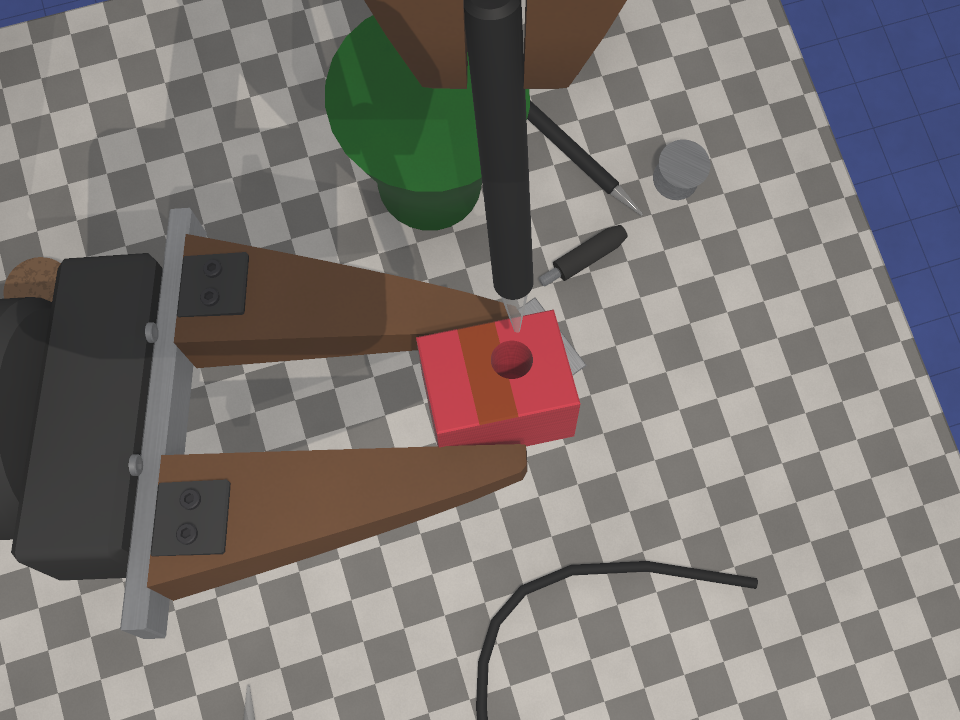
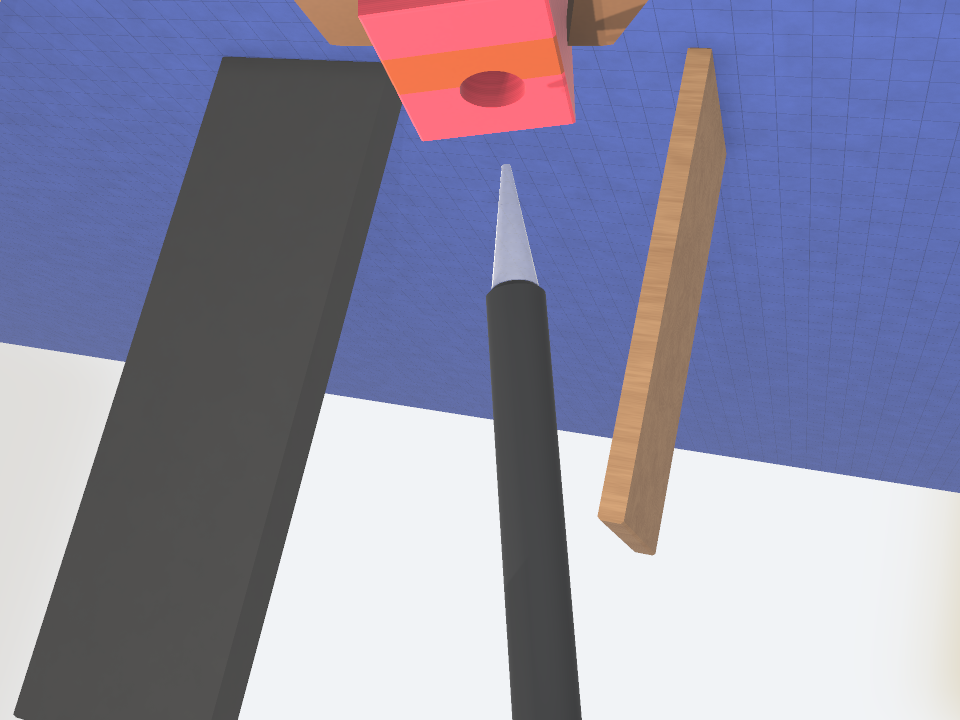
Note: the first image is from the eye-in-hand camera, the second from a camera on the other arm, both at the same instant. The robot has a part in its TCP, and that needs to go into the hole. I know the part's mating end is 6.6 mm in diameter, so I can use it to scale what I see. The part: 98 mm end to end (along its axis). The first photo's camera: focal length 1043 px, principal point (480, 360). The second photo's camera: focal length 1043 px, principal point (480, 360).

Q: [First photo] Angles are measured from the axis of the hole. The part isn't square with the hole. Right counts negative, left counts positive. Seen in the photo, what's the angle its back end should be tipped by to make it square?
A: -3.2°
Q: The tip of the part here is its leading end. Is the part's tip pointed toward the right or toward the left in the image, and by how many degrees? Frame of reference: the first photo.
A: Toward the right, 3.2°
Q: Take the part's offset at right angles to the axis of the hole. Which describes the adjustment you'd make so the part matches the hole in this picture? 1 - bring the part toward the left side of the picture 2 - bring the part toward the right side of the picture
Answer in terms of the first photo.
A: 1
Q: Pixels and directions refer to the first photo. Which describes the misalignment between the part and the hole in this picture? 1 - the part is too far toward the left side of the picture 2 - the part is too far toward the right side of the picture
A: 2
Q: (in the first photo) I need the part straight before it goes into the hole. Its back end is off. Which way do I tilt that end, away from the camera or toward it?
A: Toward the camera.
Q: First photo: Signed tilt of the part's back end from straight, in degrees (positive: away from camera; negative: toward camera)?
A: +2.0°
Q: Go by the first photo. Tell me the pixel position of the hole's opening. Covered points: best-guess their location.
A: (511, 359)
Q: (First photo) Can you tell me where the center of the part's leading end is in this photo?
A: (517, 330)
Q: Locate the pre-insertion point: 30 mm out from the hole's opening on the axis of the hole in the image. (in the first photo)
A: (513, 298)
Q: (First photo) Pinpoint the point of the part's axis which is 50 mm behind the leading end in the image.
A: (506, 196)
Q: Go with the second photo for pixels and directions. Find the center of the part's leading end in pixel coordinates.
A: (506, 166)
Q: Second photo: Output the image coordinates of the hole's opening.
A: (492, 89)
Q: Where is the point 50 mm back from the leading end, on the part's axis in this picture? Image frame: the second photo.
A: (531, 509)
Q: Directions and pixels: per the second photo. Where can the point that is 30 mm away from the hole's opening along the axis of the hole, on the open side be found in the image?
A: (497, 281)
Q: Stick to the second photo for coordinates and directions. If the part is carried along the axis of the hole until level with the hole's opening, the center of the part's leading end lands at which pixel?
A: (504, 93)
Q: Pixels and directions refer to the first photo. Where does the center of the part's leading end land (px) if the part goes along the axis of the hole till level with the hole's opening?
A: (516, 352)
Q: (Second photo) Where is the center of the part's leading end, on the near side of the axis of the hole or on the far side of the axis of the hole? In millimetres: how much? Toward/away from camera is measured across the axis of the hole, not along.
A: Far side, 1.1 mm
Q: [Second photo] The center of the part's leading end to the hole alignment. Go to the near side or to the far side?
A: Near side
